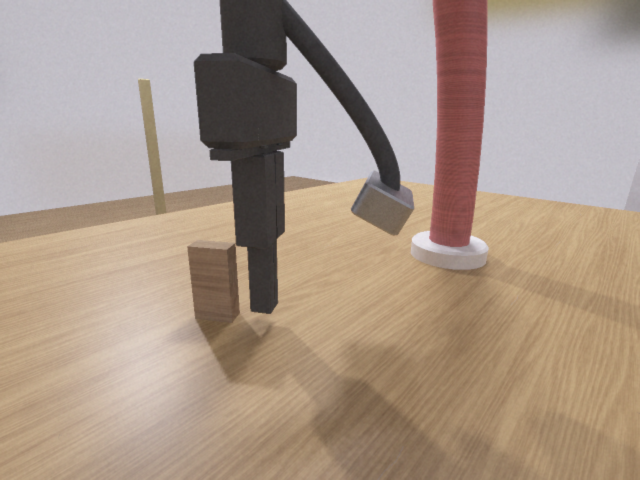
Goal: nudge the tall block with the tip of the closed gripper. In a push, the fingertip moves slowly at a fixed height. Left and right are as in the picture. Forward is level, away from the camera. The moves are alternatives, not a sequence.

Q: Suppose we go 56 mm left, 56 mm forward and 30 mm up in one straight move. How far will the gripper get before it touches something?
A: About 19 mm

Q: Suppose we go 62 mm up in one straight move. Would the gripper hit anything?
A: No.
